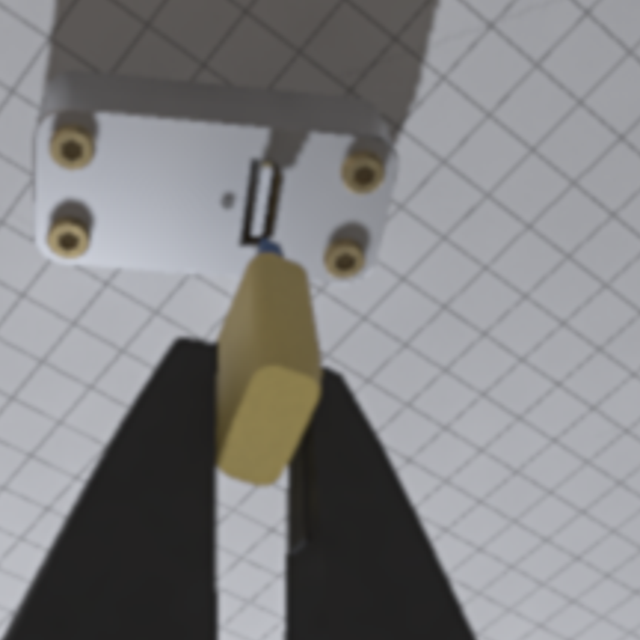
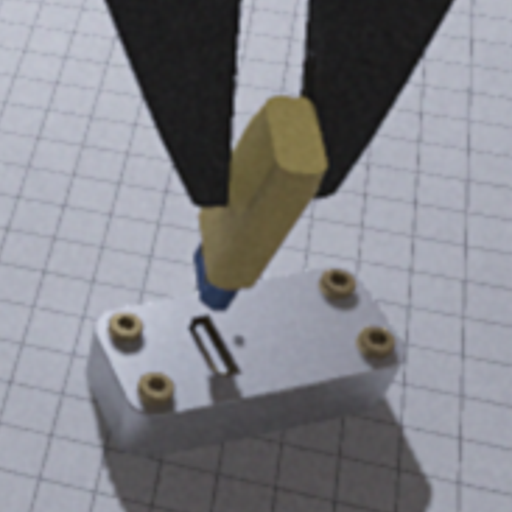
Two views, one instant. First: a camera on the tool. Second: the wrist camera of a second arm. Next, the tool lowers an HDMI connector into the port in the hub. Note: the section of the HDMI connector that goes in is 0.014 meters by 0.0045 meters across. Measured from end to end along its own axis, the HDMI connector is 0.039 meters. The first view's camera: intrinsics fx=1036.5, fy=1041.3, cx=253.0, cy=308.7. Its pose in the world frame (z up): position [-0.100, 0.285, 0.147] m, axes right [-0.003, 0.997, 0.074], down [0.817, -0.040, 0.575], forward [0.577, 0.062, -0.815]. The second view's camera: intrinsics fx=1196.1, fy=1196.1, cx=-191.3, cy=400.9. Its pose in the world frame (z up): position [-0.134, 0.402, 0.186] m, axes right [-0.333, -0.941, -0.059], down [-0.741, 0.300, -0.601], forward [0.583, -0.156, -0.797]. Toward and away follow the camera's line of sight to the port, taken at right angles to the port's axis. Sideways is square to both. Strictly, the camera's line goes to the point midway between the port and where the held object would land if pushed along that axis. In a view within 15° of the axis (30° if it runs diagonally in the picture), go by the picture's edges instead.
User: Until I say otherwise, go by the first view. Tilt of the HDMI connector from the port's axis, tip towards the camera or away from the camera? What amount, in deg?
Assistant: Away, 10°
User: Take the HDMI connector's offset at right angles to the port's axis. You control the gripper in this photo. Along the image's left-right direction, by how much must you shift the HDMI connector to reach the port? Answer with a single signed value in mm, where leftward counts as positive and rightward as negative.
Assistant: -2.1 mm
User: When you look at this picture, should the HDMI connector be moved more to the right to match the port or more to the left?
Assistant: right
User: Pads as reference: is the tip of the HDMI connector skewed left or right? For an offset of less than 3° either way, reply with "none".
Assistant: Right
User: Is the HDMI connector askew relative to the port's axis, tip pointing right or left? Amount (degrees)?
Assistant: Right, 2°
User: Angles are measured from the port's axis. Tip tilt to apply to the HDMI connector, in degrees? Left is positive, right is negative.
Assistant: +2°
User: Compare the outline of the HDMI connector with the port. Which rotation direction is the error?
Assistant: Clockwise
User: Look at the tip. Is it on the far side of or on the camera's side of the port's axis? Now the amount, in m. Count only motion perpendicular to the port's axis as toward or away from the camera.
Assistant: Far side, 0.0071 m
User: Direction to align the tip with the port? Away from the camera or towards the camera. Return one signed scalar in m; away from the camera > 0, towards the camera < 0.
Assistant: -0.0071
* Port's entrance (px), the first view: (262, 205)
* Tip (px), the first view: (259, 284)
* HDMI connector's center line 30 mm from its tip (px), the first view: (265, 388)
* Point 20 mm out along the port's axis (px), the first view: (274, 280)
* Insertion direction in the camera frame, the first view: [-0.07, -0.58, 0.81]
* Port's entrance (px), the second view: (211, 346)
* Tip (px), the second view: (207, 279)
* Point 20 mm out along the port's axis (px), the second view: (236, 270)
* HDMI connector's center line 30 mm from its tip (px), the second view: (273, 170)
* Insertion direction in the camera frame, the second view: [0.06, 0.60, 0.80]
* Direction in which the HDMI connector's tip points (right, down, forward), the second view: [-0.05, 0.48, 0.88]
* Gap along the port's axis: 0.0101 m
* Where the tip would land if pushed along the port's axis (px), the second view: (196, 316)
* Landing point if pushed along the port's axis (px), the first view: (254, 247)
